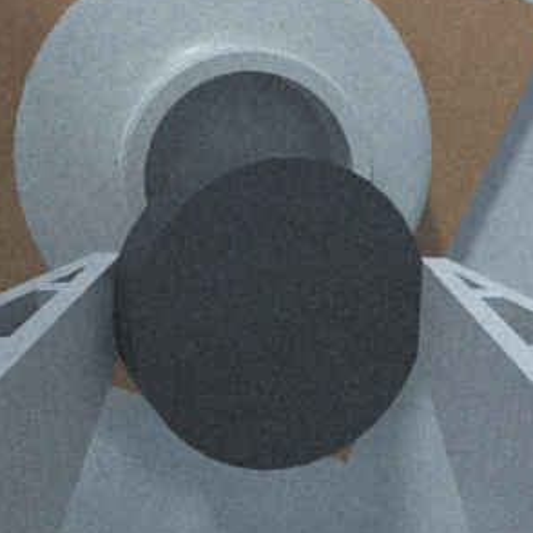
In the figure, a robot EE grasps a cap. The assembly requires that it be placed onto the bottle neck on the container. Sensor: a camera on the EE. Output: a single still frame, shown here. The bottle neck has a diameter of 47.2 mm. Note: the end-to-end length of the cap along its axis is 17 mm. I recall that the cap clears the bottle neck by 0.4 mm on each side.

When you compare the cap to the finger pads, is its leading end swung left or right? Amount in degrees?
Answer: 22 deg left
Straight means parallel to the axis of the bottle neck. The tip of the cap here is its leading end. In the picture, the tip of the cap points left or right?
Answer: left
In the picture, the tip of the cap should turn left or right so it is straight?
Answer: right
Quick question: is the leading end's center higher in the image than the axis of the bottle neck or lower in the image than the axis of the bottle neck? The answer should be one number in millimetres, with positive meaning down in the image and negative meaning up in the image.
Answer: 20.3
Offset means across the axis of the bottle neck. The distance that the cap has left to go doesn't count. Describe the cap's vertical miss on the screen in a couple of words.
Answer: Too far down
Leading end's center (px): (254, 299)
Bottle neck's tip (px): (251, 180)
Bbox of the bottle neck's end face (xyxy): [125, 51, 369, 299]
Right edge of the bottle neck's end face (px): (370, 176)
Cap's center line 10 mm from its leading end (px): (274, 310)
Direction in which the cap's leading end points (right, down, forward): [-0.39, -0.19, 0.90]
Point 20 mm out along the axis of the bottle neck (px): (271, 198)
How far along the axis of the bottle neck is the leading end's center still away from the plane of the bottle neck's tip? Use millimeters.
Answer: Can't tell exactly when looking along the axis: about 3 to 19 mm. A side view would help.
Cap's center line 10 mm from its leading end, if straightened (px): (263, 315)
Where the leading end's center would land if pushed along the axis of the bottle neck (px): (247, 287)
